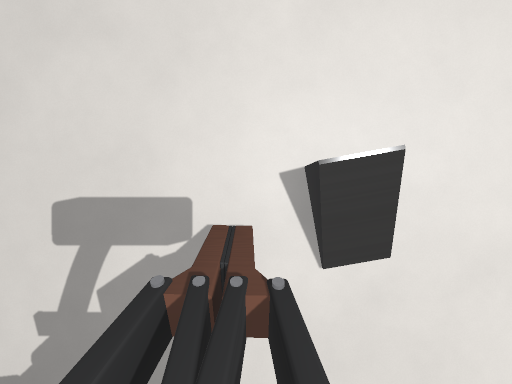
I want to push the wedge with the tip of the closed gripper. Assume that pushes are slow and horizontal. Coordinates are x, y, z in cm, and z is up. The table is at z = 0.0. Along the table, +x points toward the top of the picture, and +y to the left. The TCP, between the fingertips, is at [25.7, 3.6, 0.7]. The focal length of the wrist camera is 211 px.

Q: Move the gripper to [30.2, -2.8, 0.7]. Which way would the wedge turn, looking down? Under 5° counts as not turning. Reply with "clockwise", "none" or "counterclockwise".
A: clockwise
